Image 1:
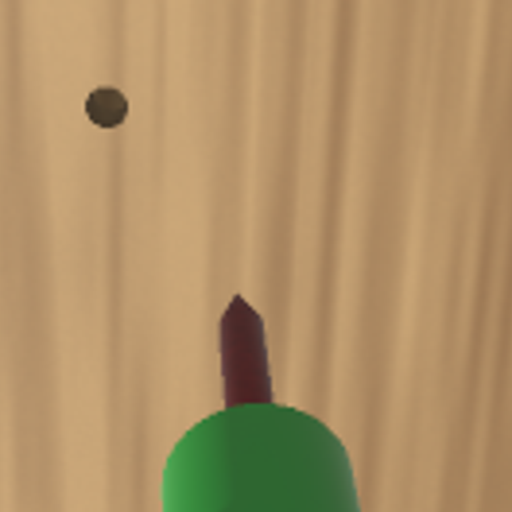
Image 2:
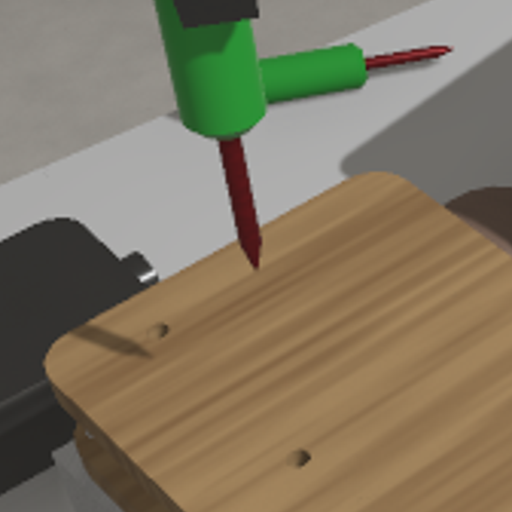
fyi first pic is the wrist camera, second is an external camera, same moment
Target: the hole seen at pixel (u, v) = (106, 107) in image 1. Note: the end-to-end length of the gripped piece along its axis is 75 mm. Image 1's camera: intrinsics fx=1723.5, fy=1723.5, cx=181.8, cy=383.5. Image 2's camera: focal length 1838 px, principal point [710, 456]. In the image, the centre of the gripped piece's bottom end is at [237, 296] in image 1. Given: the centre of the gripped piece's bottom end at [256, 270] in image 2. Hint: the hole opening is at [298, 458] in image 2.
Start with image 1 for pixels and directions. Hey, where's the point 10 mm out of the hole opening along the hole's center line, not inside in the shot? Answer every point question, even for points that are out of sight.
[96, 138]
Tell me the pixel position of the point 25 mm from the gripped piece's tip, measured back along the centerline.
[255, 469]
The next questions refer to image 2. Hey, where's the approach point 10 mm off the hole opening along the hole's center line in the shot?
[285, 414]
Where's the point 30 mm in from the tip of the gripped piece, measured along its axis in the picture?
[219, 94]
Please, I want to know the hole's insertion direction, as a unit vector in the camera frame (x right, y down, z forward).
[0.03, 0.68, 0.73]
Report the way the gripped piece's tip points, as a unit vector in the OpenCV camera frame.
[0.01, 0.76, 0.65]
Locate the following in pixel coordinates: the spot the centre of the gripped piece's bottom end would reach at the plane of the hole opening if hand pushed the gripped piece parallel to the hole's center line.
[290, 395]
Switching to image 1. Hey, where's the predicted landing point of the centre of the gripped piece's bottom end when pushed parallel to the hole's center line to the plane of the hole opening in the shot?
[244, 190]
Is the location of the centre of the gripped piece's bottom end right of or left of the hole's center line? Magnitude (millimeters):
right, 13.7 mm
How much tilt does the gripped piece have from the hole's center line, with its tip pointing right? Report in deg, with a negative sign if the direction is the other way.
-5
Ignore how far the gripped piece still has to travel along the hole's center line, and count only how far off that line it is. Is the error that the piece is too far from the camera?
Yes
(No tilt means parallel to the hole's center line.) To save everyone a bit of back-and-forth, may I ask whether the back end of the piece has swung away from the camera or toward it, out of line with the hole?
Away
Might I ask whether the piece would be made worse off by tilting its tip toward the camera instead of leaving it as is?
Yes
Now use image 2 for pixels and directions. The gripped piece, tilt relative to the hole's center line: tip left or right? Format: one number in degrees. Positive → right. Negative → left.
-3
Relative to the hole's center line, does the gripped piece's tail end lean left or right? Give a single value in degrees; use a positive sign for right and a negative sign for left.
3
